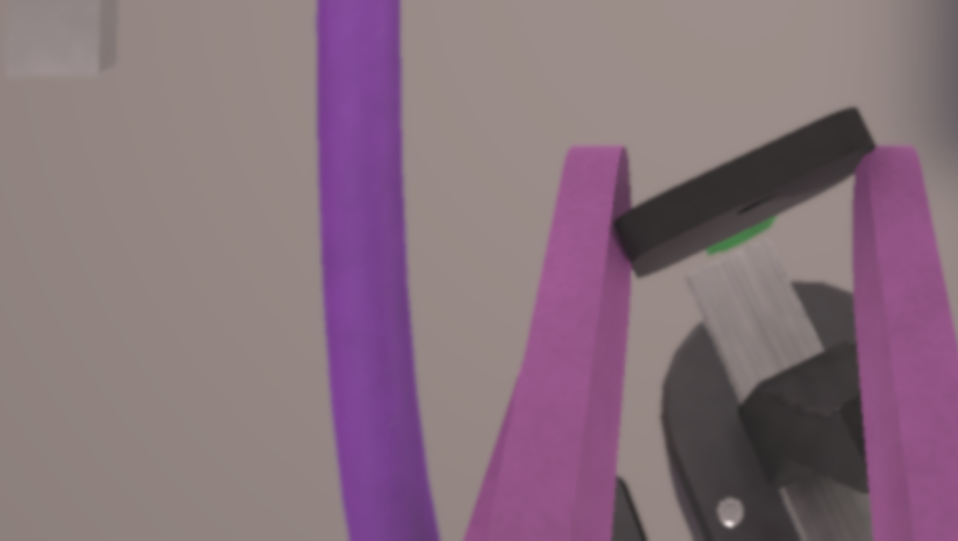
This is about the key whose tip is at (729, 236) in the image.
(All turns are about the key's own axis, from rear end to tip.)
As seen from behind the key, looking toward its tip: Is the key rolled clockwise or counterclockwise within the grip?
counterclockwise

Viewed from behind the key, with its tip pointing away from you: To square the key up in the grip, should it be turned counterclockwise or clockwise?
clockwise

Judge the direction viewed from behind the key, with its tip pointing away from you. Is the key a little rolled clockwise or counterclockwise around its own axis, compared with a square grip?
counterclockwise

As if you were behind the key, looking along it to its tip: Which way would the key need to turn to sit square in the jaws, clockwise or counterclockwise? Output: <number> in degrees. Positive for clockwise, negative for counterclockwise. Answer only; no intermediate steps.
+25
